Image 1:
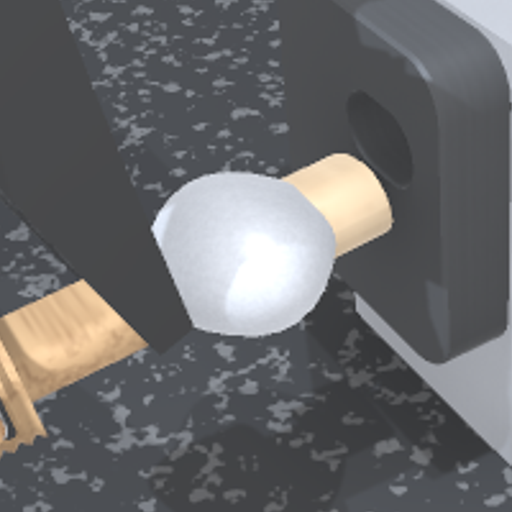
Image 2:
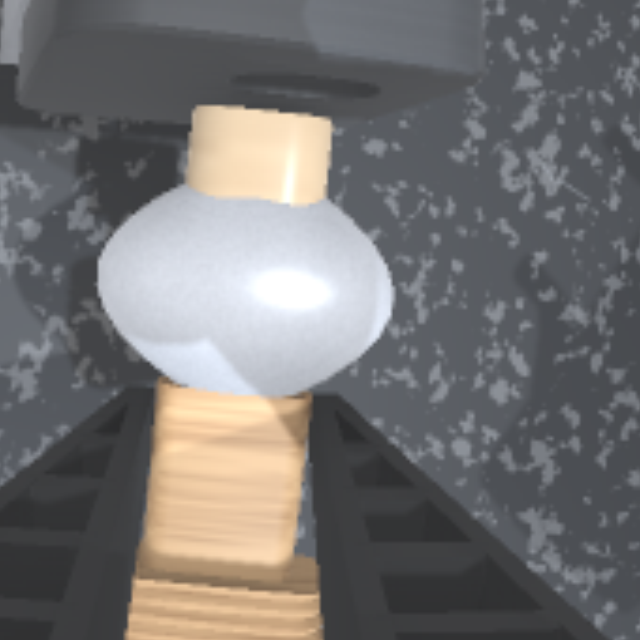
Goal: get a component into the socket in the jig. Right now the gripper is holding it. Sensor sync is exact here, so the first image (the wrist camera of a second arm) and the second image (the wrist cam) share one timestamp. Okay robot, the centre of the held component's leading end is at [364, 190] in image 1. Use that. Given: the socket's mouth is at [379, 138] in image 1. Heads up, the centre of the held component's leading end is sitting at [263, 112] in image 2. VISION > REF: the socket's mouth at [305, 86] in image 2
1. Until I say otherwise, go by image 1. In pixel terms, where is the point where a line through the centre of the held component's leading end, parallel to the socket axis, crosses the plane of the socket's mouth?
[375, 186]
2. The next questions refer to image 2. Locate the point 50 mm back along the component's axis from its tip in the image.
[225, 481]
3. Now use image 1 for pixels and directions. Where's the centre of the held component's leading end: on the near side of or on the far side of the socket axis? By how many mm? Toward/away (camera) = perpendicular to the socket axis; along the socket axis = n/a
far side, 7.9 mm
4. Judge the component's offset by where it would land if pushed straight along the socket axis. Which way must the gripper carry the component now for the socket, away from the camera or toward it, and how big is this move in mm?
Toward the camera, 7.9 mm.
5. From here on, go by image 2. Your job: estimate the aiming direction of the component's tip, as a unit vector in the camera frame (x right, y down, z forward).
[0.10, -0.99, -0.09]
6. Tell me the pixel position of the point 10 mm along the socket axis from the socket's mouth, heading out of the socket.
[302, 167]
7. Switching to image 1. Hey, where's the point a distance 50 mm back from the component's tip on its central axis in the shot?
[83, 326]
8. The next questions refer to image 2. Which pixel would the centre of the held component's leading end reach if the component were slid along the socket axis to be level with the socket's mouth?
[264, 98]
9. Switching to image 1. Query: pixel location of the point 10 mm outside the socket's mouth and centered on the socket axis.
[323, 159]
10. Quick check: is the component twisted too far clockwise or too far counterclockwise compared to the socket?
counterclockwise
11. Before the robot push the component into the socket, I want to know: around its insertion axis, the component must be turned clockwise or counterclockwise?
Clockwise
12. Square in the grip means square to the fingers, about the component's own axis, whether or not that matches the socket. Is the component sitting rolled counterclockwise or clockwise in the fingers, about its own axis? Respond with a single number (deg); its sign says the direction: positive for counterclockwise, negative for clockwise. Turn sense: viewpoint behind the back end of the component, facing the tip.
0
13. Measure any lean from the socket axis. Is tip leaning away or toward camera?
toward
